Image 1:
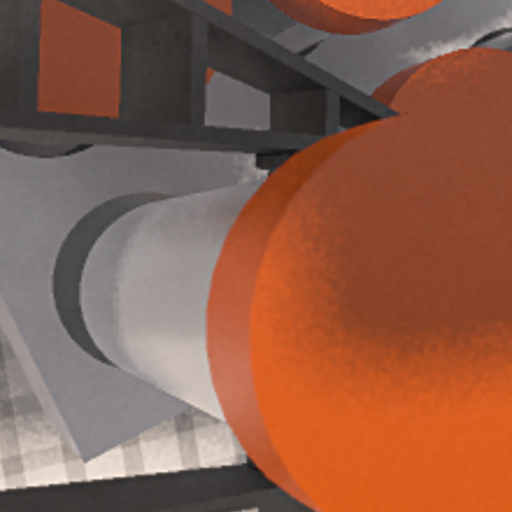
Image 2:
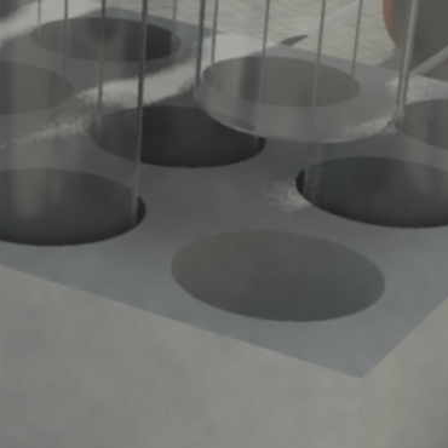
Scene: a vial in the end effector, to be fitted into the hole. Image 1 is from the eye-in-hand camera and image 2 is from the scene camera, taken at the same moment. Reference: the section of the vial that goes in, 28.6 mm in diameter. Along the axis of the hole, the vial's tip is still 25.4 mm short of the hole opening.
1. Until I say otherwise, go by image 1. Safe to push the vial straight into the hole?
Yes. It's lined up and straight, so push it straight in.

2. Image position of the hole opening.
(147, 281)

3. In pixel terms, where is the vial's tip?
(174, 290)

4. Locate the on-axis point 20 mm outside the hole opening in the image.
(170, 283)

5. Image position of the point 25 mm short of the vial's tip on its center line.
(211, 295)

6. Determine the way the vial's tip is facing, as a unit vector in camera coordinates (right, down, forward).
[-0.45, 0.05, 0.89]

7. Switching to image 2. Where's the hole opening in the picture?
(278, 273)

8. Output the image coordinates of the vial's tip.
(296, 110)

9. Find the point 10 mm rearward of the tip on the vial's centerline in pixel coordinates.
(303, 39)

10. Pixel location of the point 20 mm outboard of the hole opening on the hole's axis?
(290, 144)

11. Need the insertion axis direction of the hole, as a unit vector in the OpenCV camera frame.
[-0.07, 0.89, 0.45]

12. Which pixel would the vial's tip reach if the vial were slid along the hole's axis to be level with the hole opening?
(279, 276)

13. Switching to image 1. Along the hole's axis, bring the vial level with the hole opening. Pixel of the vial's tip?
(145, 286)
